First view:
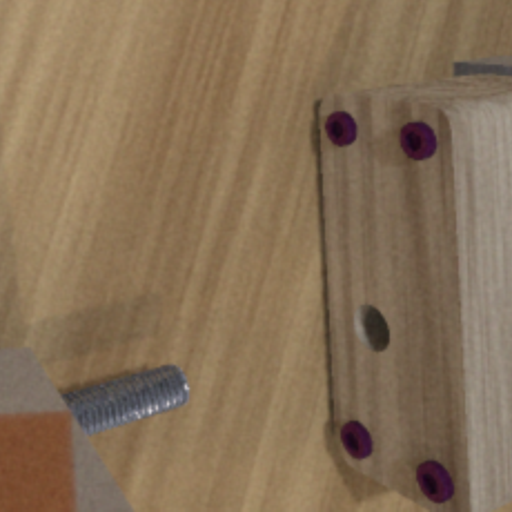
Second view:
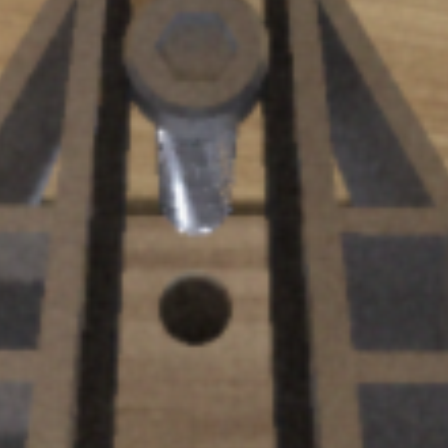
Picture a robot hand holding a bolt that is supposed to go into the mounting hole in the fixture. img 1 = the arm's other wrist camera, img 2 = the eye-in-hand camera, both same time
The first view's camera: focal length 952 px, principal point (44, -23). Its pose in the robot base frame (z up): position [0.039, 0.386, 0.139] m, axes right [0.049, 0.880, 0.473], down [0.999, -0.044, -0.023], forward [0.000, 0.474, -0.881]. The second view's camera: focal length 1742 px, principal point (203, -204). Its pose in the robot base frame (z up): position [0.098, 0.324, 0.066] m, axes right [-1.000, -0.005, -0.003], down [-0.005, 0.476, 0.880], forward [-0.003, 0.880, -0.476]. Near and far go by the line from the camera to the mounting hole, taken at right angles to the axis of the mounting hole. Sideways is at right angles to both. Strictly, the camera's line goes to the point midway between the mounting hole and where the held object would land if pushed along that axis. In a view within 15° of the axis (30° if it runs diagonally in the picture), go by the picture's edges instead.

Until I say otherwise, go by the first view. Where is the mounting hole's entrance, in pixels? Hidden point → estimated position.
(371, 328)
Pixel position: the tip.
(177, 384)
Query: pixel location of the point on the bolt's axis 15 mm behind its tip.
(86, 411)
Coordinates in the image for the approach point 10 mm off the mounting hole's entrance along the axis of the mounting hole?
(325, 342)
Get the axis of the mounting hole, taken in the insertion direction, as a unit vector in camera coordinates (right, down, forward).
[0.88, -0.04, 0.47]
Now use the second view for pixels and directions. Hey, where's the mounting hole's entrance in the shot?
(195, 308)
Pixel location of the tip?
(195, 199)
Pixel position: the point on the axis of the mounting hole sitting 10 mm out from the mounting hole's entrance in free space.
(195, 285)
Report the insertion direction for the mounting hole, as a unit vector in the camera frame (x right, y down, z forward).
[-0.01, 0.48, 0.88]
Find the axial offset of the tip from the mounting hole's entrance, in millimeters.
38 mm
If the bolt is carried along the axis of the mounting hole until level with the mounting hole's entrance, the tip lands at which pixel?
(195, 301)
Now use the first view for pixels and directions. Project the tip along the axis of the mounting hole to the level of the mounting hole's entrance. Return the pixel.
(368, 326)
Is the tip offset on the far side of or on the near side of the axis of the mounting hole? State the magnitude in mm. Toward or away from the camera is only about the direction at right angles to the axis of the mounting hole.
Far side, 1 mm
